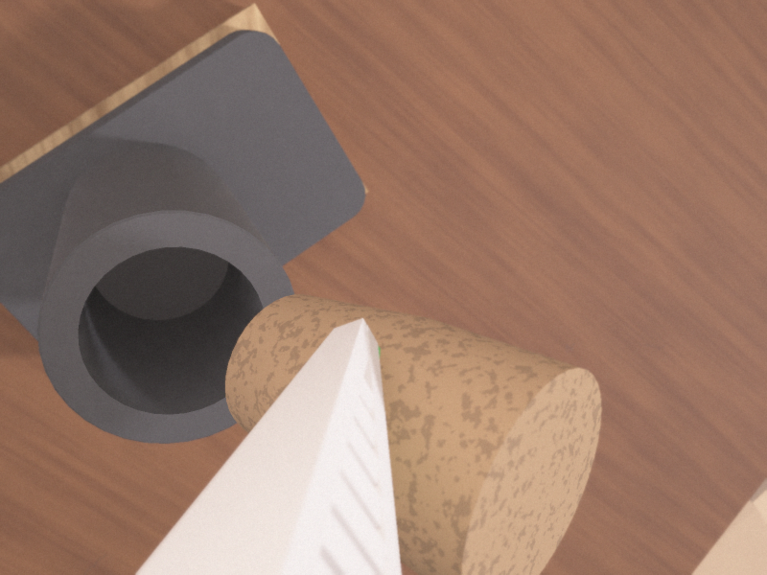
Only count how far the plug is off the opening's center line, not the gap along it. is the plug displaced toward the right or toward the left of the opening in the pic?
toward the right

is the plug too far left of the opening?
no

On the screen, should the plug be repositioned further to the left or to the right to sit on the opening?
It should be repositioned further to the left.

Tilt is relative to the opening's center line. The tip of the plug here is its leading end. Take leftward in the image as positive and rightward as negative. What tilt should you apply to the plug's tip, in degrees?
-28.3°

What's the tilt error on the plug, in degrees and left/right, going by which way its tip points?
28.3° left

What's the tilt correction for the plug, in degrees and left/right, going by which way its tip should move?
28.3° right

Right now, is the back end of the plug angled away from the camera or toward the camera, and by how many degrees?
Away from the camera, 11.1 degrees

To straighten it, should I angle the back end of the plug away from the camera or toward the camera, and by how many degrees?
Toward the camera, 11.1 degrees

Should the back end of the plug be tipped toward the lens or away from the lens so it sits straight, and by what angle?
Toward the lens, 11.1°

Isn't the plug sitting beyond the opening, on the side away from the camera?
Yes

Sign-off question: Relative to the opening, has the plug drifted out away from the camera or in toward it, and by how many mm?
Out away from the camera, 5 mm
